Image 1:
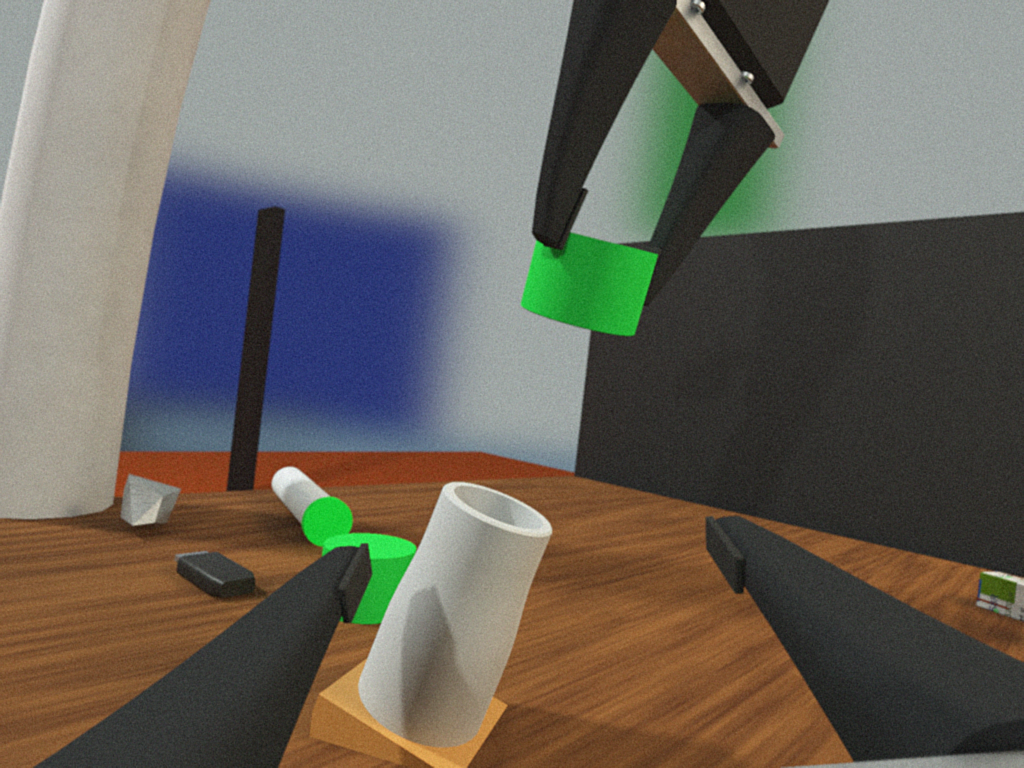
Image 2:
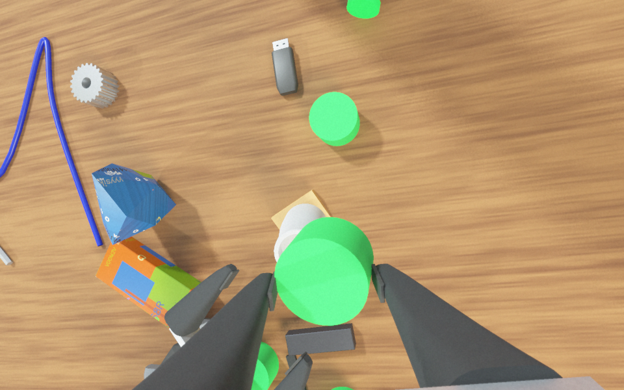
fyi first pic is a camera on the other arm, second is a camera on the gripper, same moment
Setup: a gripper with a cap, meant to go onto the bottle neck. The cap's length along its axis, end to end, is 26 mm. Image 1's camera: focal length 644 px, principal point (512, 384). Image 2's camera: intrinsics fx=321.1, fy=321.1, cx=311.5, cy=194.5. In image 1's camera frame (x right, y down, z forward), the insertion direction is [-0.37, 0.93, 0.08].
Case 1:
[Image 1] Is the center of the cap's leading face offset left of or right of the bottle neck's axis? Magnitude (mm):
Right, 0.8 mm
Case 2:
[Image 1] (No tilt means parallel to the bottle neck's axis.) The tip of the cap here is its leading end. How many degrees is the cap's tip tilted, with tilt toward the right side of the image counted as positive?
7°
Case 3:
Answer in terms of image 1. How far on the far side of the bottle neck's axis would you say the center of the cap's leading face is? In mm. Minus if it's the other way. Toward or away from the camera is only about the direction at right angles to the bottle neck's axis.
33.5
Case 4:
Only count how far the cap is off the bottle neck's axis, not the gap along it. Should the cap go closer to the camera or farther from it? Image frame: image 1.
Closer
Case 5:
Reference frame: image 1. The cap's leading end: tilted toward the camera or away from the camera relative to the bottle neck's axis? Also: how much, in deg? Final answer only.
Away, 10°
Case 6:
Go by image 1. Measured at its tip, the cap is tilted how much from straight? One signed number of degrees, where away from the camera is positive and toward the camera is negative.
+10°
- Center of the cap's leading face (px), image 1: (577, 319)
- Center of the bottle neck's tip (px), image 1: (498, 506)
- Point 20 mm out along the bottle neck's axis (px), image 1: (524, 442)
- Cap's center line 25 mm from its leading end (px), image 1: (597, 244)
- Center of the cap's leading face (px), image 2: (332, 255)
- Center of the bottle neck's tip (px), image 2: (298, 253)
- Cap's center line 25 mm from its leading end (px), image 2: (320, 281)
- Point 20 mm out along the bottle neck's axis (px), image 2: (294, 265)
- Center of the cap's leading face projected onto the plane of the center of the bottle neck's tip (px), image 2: (332, 219)
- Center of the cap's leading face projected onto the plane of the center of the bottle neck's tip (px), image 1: (510, 483)
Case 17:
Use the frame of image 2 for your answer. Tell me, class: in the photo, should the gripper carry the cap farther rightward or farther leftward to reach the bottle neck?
It should carry it farther leftward.
